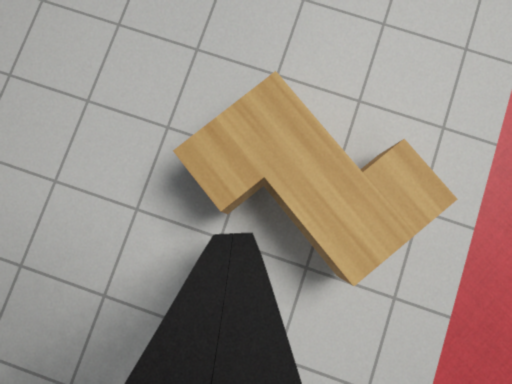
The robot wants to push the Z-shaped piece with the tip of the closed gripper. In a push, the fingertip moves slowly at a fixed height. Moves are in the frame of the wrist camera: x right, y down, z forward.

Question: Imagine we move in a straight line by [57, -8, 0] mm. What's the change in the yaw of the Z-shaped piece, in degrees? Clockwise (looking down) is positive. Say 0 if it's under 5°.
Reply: -32
